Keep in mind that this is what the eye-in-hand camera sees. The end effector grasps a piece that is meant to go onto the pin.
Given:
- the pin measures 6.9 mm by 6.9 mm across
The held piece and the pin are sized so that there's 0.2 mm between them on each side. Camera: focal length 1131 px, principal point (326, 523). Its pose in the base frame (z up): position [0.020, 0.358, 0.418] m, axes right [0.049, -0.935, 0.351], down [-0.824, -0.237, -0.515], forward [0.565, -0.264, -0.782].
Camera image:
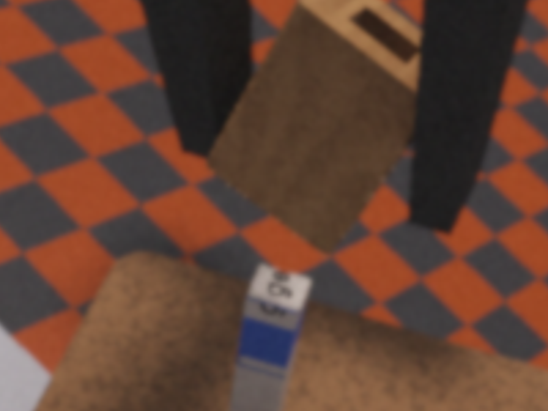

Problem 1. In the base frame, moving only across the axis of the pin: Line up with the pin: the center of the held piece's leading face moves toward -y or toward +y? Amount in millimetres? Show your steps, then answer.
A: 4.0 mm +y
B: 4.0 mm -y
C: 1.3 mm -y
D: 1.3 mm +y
Move to the right ≈ 1.0 mm, along [-0.05, -0.98, 0.19]
Move further from the camera ≈ 5.7 mm, along [1.00, -0.06, -0.03]
y: 1.0 × -0.98 + 5.7 × -0.06 = -1.3 mm
Answer: C
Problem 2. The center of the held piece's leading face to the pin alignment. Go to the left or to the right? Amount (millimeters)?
right, 1.0 mm
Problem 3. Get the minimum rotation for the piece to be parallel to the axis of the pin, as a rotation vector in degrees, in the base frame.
[-21, -8, 2]
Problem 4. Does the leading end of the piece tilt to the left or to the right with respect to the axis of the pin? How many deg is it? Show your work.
Leading end at (288, 188)
20 mm back along its center line: (385, 35)
If it were straight, that would be at (317, 23)
The difference has a component of 70.1 px to the right
At about 9.97 px/mm, that's 70.1 / 9.97 = 7.0 mm
Its tail end leans asin(7.0 / 20) = 20° that way, so its leading end points to the left
Answer: left, 20°
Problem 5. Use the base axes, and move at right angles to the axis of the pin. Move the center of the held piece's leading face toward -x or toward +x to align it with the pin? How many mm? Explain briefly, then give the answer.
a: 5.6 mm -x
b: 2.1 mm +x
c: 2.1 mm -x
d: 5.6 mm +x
Move to the right ≈ 1.0 mm, along [-0.05, -0.98, 0.19]
Move further from the camera ≈ 5.7 mm, along [1.00, -0.06, -0.03]
x: 1.0 × -0.05 + 5.7 × 1.0 = 5.6 mm
Answer: d
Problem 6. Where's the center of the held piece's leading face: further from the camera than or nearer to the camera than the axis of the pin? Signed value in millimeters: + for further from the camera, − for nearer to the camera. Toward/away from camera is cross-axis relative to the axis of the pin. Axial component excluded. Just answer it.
-5.7
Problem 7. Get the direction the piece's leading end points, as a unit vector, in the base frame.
[-0.18, 0.18, -0.97]
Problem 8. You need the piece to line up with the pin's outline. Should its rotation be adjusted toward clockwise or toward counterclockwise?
It should be adjusted toward counterclockwise.
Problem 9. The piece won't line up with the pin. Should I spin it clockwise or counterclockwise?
Spin it 9° counterclockwise.
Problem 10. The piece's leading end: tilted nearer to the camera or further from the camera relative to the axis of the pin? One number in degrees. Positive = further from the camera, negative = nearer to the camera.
-10
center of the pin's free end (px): (278, 288)
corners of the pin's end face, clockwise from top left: (260, 264), (310, 279), (297, 313), (246, 298)
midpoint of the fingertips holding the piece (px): (328, 171)
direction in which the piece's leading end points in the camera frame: [-0.52, 0.60, 0.61]
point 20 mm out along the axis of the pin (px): (302, 160)
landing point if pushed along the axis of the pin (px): (266, 317)
